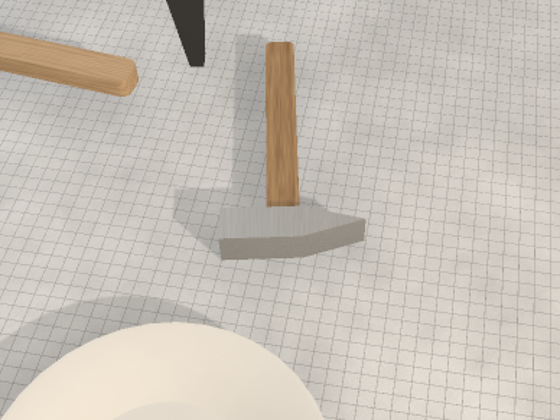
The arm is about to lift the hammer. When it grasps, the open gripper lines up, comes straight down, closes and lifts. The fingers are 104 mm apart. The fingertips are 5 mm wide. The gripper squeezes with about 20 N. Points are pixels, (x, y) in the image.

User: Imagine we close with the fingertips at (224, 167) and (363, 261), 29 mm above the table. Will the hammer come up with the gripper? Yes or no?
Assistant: No
